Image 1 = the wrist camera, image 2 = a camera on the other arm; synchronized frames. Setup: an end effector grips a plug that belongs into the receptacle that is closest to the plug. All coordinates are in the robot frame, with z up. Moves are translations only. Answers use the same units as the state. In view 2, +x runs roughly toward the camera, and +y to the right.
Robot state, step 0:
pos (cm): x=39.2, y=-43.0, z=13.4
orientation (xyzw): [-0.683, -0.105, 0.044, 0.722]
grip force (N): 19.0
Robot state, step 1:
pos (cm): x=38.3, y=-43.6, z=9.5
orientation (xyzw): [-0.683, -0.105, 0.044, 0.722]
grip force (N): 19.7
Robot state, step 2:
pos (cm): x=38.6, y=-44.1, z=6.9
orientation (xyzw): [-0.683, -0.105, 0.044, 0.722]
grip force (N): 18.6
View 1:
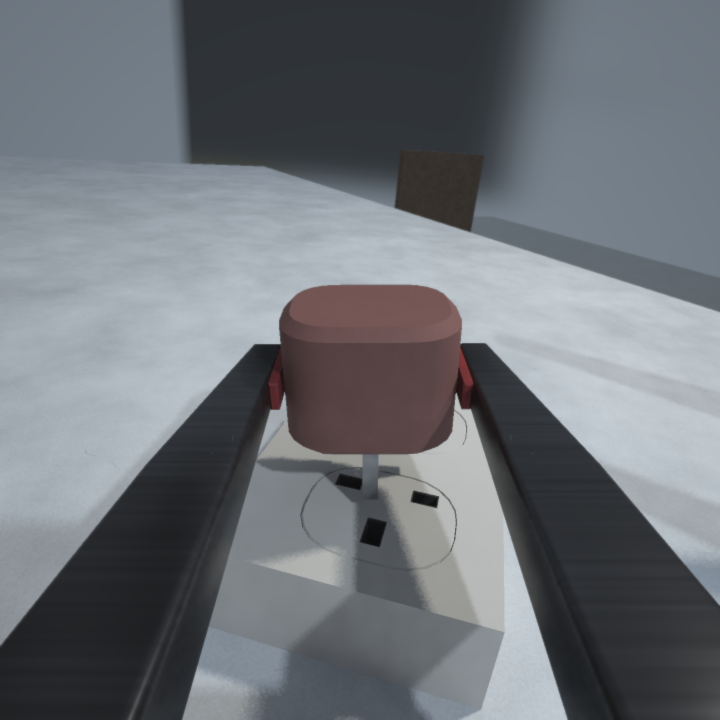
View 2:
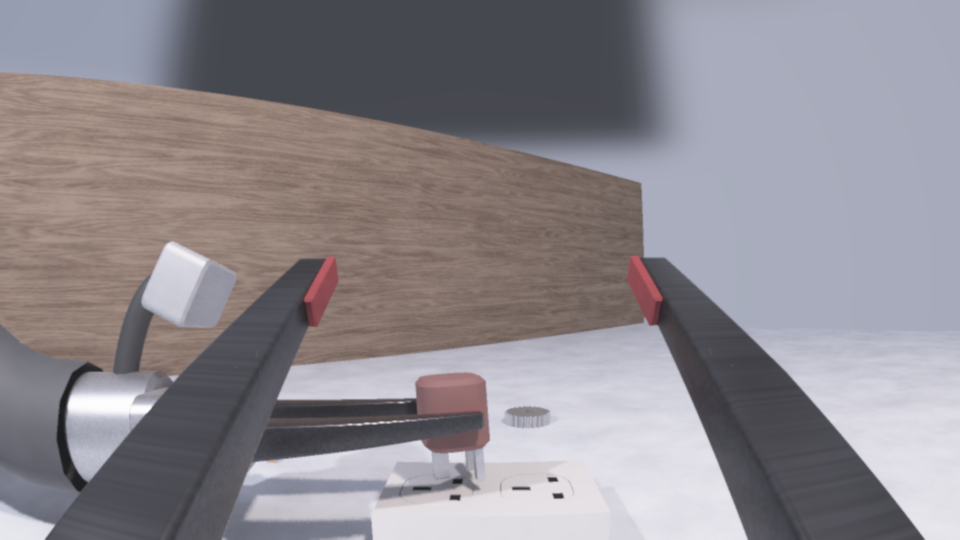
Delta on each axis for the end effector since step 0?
x=-0.6, y=-1.1, z=-6.5
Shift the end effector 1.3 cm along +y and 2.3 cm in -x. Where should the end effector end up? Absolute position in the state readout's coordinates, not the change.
x=36.3, y=-42.8, z=6.9
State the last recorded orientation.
[-0.683, -0.105, 0.044, 0.722]
